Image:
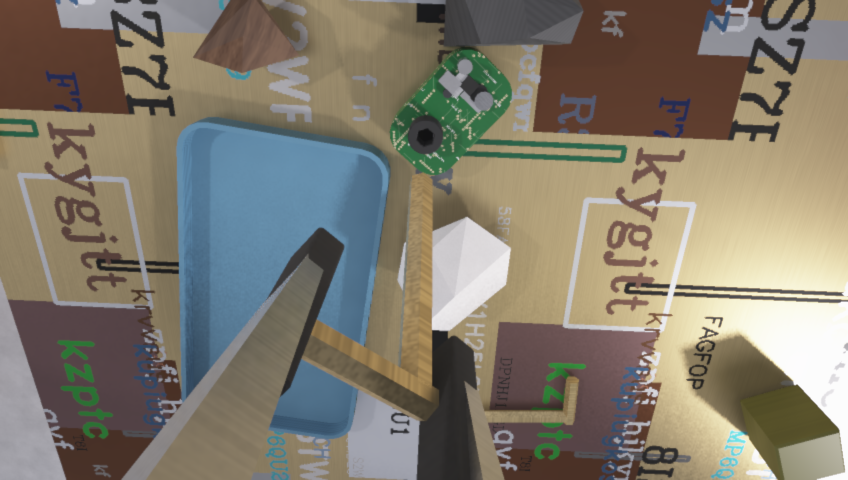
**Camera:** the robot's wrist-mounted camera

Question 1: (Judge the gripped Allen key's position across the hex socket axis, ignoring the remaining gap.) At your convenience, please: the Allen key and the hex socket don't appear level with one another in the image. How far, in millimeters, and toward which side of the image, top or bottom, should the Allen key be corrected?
Toward the bottom, 2.7 mm
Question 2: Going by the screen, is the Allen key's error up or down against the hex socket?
The error is up on the screen.
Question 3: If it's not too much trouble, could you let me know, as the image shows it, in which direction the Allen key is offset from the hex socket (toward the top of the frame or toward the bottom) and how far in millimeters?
Toward the top of the frame, 2.7 mm
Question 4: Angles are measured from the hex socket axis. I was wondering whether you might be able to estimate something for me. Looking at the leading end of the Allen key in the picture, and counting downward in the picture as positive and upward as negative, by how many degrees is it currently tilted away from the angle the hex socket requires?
-14°
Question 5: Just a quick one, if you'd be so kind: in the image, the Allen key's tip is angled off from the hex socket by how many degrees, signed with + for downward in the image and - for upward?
-14°
